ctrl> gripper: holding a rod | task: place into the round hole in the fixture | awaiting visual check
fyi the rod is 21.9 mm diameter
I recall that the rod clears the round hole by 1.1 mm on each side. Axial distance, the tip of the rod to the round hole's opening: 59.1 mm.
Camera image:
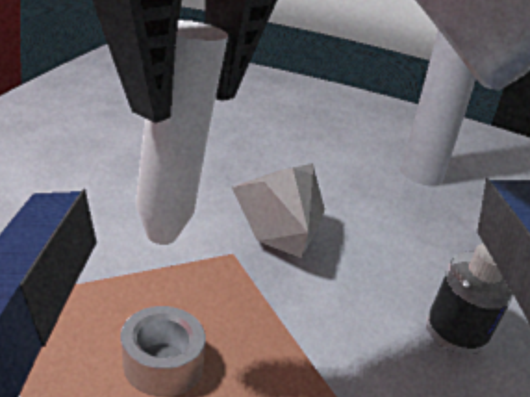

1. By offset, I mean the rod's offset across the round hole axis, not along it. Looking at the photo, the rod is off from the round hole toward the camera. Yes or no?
Yes
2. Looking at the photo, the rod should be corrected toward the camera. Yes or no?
No
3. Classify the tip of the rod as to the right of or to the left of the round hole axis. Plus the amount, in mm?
left, 1.3 mm
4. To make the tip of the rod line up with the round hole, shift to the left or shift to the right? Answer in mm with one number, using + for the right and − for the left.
1.3
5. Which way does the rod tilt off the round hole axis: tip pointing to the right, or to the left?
left
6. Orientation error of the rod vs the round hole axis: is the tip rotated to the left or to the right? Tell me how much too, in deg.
left, 4.2 degrees
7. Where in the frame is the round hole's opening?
[163, 335]
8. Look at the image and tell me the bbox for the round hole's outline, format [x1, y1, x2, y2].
[136, 316, 189, 354]
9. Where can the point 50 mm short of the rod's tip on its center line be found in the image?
[178, 114]
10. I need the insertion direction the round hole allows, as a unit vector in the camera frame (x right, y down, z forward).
[-0.17, 0.82, 0.55]
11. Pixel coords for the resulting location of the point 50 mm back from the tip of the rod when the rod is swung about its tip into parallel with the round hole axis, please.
[167, 112]
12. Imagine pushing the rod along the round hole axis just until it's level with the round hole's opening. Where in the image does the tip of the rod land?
[160, 341]
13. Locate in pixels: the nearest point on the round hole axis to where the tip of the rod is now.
[165, 228]
